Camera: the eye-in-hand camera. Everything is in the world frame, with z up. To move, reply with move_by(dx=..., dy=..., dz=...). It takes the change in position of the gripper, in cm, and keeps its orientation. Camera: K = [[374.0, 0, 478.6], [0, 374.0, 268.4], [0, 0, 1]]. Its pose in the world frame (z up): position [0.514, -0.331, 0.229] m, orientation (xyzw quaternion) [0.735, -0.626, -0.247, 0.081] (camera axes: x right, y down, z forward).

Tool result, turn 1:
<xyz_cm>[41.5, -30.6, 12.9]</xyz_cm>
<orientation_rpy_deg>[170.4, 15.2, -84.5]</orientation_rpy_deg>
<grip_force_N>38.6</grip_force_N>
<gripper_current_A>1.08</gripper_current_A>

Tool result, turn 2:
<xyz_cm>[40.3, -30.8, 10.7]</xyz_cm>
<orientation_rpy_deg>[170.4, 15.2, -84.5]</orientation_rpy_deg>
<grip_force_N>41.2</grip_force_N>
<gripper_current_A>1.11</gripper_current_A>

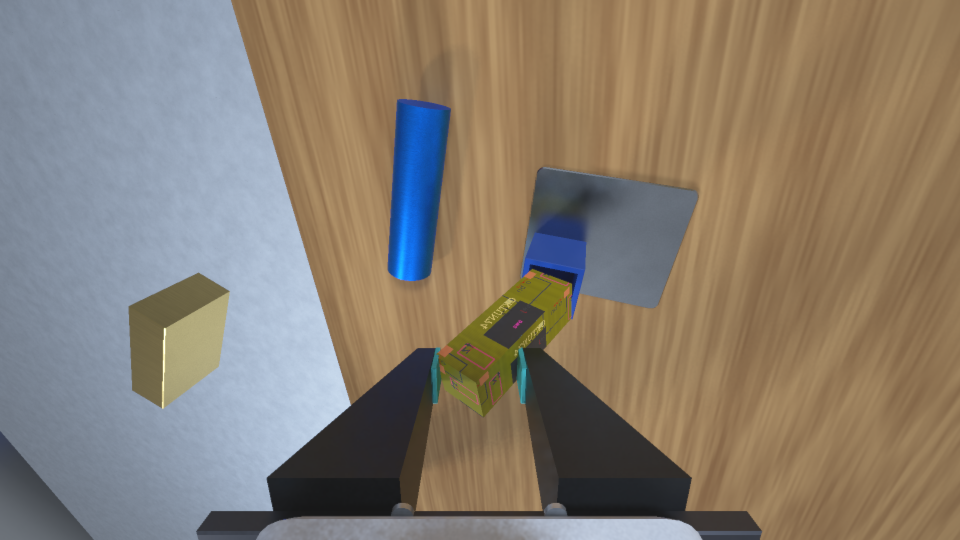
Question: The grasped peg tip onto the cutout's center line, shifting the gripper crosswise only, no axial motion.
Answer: move_by(dx=-0.7, dy=0.2, dz=0.0)

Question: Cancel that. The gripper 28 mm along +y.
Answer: move_by(dx=0.0, dy=2.8, dz=0.0)

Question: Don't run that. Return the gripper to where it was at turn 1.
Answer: move_by(dx=1.2, dy=0.2, dz=2.2)
